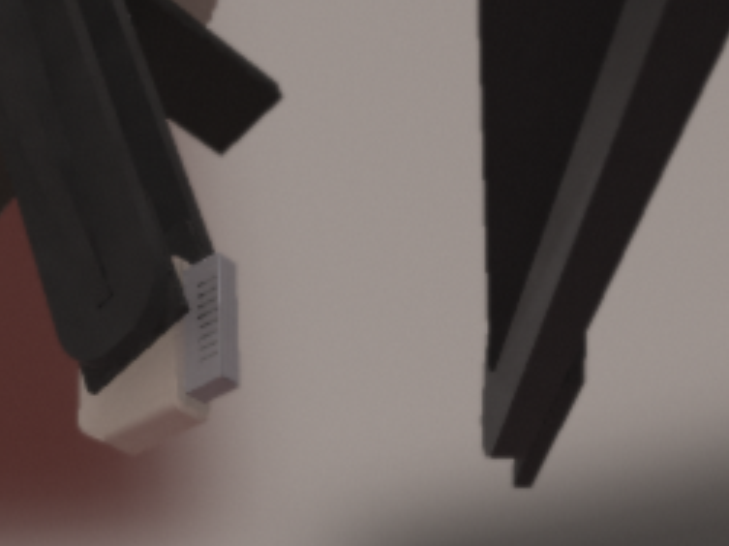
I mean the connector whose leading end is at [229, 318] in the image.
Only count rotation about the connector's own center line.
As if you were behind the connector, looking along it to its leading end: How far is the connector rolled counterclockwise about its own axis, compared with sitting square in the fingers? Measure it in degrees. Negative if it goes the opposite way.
0
